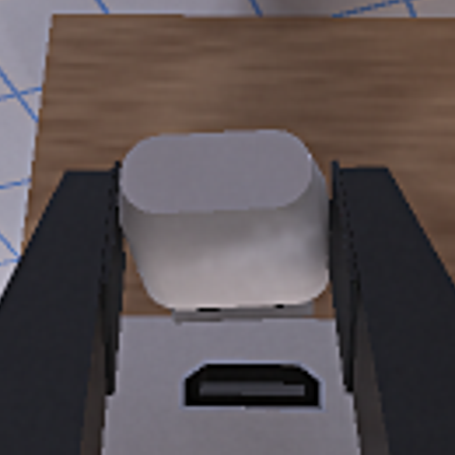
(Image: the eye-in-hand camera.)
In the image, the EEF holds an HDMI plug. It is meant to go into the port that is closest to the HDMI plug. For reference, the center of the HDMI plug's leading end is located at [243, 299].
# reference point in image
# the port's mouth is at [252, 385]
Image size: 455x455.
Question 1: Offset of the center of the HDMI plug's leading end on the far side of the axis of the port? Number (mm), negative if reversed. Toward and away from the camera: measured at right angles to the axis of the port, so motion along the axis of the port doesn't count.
2.7
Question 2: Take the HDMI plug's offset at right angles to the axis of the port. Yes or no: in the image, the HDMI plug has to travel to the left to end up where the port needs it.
No
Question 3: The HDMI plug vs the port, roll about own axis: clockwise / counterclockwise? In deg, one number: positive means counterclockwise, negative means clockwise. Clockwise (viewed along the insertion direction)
2
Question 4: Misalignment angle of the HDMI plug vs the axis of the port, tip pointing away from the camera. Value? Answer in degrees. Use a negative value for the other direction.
13
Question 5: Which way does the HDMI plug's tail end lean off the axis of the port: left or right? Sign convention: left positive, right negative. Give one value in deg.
4
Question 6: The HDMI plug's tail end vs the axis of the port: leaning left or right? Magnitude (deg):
Left, 4°
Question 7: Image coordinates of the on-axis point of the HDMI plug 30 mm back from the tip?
[217, 180]
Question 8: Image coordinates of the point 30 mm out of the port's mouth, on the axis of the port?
[257, 225]
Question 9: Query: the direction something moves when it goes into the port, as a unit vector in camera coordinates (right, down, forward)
[0.01, 0.64, 0.76]
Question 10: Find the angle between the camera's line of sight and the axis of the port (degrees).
29°
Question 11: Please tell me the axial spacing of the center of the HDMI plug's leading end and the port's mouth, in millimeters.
12.9 mm
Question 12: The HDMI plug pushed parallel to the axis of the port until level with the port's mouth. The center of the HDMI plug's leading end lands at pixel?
[242, 363]
